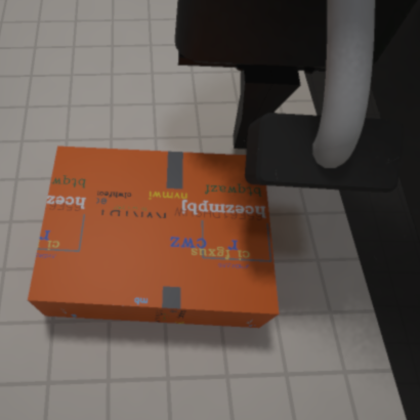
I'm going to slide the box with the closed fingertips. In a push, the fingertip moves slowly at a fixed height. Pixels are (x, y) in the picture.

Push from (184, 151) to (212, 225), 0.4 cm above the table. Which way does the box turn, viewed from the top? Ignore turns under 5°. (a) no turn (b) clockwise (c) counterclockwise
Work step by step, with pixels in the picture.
In the picture, it goes mostly down.
The center of mass is at (155, 234). Projected to the push's height, it's at (155, 243).
The push's line passes right of the center of mass.
Pushing down, right of the center of mass, turns it clockwise.
Answer: b
